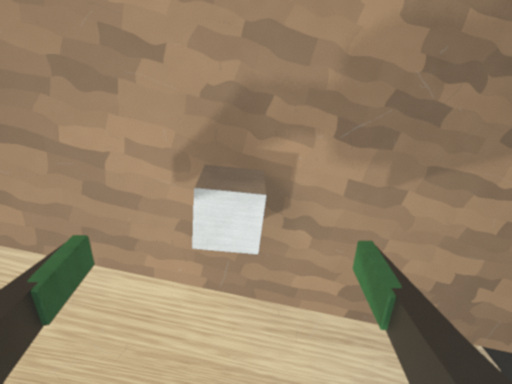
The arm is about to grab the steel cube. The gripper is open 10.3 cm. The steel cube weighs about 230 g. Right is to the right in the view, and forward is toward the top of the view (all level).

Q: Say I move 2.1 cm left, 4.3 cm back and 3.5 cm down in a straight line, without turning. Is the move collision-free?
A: Yes.
